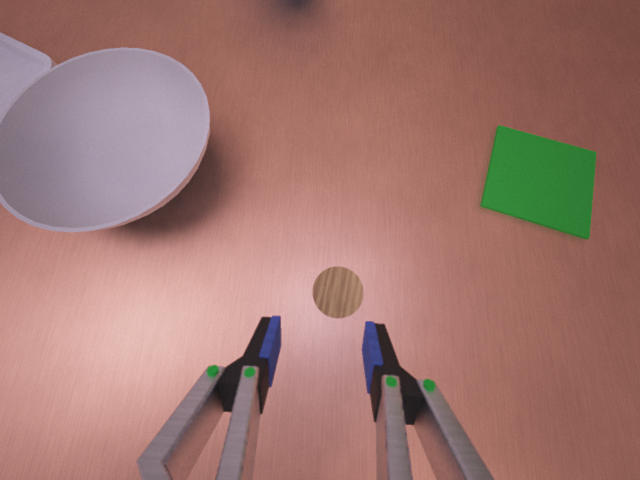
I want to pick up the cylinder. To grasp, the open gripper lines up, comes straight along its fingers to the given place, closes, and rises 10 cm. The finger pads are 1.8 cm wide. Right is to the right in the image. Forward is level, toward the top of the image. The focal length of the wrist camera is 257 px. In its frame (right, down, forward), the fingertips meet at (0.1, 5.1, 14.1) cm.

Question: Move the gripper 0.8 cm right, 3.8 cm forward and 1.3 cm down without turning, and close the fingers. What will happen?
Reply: The fingers miss it, and close on air.

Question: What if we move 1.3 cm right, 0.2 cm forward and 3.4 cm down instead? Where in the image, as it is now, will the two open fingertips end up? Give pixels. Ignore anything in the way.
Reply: (308, 323) and (374, 327)

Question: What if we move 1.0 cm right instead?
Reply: (299, 330) and (381, 335)

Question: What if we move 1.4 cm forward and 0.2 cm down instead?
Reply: (283, 304) and (361, 308)
